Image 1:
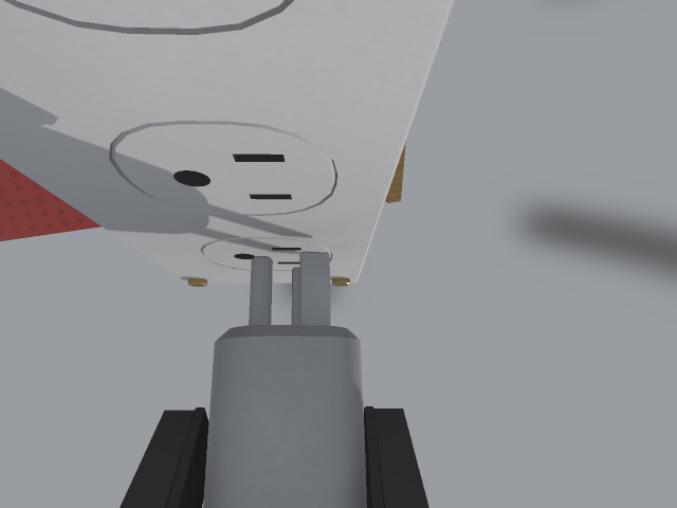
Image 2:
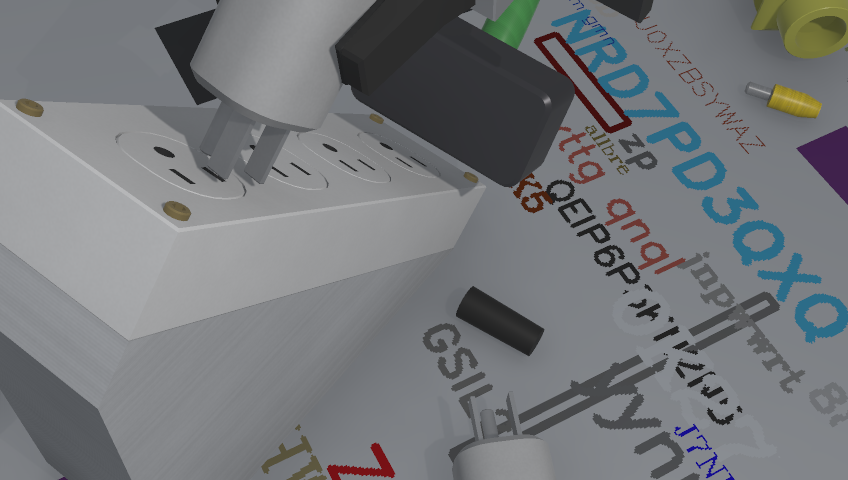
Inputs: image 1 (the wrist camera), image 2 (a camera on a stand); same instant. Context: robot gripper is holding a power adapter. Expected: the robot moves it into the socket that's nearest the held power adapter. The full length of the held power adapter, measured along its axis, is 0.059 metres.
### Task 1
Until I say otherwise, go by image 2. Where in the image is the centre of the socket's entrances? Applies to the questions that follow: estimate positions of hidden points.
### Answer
[182, 164]
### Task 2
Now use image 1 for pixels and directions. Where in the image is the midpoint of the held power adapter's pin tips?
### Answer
[287, 259]
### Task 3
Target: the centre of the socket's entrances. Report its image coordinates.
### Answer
[268, 256]
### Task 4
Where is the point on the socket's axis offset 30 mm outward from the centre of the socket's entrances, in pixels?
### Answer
[263, 382]
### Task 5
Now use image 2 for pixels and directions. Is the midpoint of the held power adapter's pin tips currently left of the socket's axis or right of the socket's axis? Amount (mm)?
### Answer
8.5 mm right
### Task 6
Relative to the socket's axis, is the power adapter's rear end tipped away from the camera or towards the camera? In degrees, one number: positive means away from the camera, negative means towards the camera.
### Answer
+0.8
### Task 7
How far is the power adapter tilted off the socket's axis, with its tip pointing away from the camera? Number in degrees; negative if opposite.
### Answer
-0.8
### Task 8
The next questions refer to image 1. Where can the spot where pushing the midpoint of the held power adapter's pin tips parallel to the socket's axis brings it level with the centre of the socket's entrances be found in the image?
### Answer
[288, 247]
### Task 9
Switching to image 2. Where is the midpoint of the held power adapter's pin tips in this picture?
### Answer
[222, 165]
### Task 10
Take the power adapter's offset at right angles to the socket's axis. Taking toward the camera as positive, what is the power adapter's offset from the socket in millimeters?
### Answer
-3.6 mm
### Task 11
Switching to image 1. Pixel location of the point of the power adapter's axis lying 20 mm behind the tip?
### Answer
[286, 347]
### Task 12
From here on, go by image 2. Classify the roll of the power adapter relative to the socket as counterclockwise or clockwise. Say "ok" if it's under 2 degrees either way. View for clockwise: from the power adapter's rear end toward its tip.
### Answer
clockwise
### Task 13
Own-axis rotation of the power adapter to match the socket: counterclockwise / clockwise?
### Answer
counterclockwise
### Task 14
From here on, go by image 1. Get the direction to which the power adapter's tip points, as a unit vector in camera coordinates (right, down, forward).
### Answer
[-0.02, -0.95, 0.31]
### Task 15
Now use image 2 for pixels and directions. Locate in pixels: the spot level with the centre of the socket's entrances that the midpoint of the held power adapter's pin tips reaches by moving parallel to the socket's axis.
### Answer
[217, 175]
